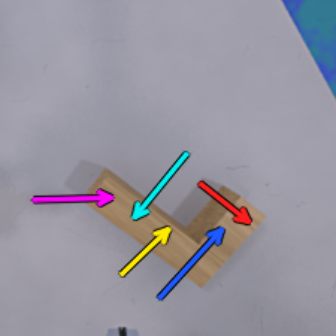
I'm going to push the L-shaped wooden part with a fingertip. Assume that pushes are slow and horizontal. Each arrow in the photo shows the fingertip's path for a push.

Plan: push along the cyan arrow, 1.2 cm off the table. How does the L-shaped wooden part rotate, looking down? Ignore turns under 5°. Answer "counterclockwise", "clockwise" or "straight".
counterclockwise
